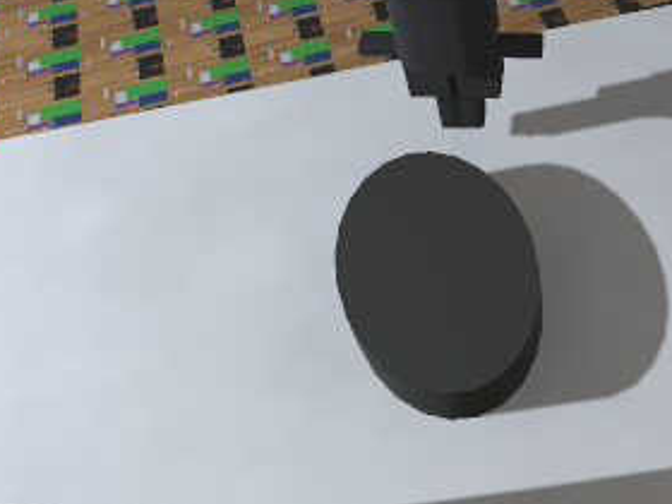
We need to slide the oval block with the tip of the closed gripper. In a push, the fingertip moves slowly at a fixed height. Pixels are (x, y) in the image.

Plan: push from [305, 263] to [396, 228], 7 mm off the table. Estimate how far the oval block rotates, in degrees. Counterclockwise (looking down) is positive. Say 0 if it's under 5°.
-28
